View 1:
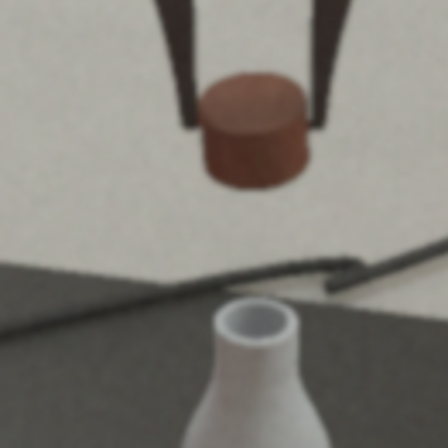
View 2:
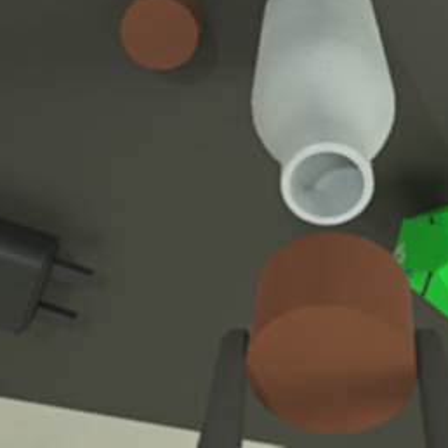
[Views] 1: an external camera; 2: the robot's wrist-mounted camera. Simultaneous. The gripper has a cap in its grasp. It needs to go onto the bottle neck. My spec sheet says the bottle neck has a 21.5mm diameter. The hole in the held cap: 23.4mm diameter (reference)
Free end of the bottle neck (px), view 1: (255,320)
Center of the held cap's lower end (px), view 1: (256,160)
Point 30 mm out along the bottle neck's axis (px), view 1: (255,223)
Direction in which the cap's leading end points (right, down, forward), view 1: [0.10, 0.78, 0.62]
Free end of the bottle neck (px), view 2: (327,185)
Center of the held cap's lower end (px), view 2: (334,293)
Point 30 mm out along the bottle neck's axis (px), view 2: (330,260)
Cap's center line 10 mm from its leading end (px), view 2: (332,334)
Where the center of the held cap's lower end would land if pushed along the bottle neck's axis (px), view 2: (327,169)
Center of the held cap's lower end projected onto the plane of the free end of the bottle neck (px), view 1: (256,312)

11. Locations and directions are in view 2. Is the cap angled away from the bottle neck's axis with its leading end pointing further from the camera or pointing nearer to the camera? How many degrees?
5° nearer

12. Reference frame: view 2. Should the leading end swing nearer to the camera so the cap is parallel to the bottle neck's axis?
No

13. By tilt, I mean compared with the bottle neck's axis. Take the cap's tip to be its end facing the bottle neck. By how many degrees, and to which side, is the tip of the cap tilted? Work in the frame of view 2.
4° to the right

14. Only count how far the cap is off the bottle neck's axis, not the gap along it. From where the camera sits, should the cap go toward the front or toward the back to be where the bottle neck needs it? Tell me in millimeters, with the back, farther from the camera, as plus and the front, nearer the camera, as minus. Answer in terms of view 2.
+4.0 mm

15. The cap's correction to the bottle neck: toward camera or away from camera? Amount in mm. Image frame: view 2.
Away from camera, 4.0 mm.

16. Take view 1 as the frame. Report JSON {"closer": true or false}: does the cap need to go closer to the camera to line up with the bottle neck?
{"closer": true}
